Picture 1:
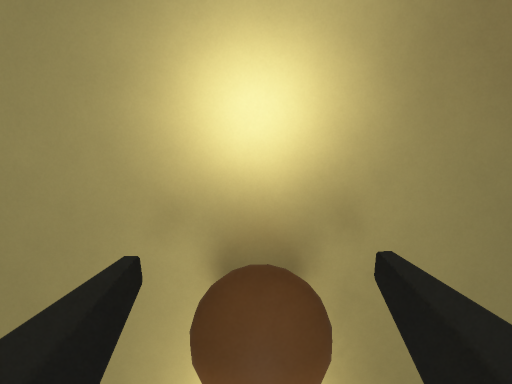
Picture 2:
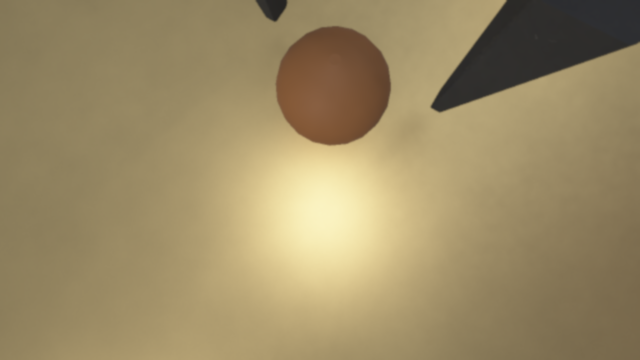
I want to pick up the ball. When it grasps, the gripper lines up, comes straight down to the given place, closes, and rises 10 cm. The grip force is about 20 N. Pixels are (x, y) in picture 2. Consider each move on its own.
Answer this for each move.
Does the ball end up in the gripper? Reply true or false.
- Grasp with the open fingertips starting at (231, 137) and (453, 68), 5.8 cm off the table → false
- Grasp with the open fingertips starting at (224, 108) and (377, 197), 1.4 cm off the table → false
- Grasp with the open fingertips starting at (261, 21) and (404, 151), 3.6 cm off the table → true
